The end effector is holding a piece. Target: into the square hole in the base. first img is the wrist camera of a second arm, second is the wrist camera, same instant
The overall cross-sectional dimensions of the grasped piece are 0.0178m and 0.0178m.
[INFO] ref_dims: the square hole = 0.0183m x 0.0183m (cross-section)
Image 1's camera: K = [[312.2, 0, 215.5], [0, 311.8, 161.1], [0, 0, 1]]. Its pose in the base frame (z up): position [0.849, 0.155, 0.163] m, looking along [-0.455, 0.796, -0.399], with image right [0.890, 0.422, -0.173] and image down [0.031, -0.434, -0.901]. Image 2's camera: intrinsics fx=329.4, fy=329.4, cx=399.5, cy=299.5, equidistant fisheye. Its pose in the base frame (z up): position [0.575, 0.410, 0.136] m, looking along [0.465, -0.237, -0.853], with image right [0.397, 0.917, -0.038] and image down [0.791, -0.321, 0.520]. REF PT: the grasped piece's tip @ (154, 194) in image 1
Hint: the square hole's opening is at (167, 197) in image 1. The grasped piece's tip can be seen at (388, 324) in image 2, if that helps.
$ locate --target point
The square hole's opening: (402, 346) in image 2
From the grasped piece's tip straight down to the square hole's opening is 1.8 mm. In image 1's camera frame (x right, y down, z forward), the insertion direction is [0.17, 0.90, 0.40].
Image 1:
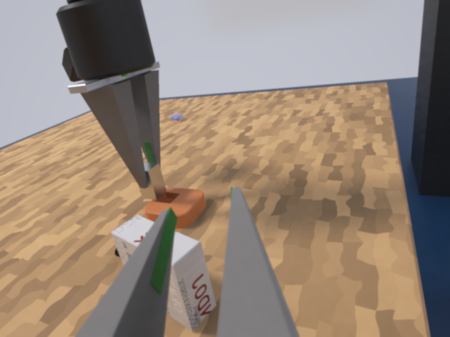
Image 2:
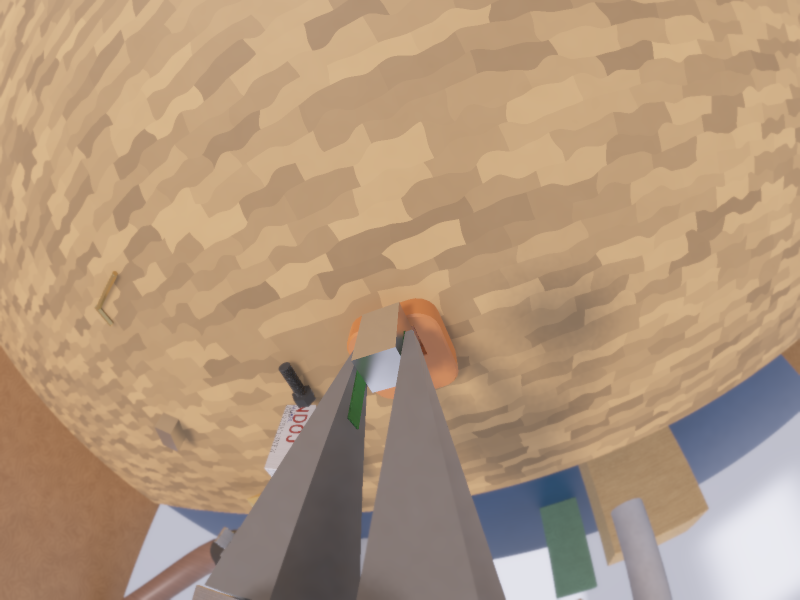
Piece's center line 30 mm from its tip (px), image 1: (146, 168)
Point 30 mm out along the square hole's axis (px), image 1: (160, 170)
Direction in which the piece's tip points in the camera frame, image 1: [0.19, 0.91, 0.38]
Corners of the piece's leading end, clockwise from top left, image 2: (362, 314), (399, 301), (414, 333), (379, 344)
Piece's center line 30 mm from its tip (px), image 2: (383, 368)
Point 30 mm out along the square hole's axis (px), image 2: (400, 392)
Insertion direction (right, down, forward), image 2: [0.04, -0.52, 0.85]
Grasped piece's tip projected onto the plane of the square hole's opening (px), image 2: (389, 321)
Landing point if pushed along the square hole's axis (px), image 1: (155, 196)
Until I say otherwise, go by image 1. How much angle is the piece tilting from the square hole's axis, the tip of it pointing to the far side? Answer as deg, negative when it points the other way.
-1
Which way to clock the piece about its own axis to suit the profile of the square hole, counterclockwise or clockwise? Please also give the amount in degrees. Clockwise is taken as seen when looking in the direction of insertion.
0°
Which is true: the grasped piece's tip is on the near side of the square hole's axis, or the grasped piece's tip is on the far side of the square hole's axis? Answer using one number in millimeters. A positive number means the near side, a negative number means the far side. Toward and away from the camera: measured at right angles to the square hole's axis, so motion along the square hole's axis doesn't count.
-10.3
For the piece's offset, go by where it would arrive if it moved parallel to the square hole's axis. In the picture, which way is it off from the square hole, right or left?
left
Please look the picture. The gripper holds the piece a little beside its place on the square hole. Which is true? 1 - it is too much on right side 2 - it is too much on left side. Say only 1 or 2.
2
